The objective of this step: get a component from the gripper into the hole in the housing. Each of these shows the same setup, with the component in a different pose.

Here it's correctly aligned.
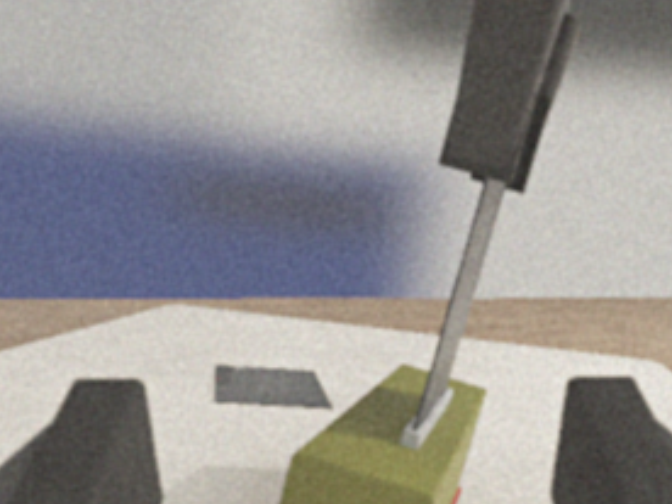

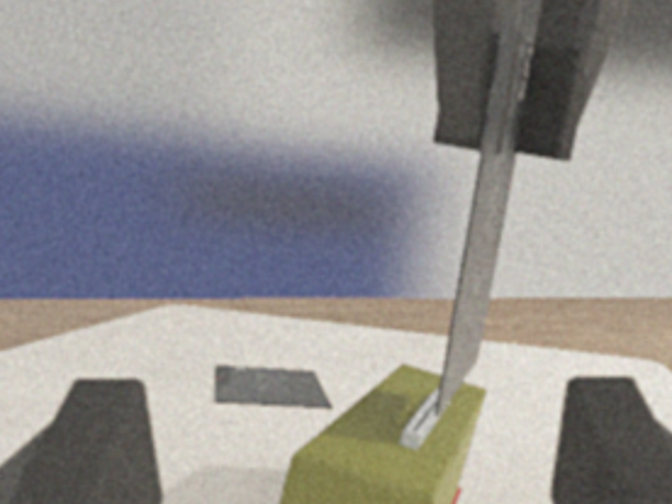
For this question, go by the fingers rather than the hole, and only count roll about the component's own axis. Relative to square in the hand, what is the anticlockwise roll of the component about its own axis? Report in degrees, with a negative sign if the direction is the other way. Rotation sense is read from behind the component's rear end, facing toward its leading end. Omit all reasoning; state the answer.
27
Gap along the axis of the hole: 7.8 mm
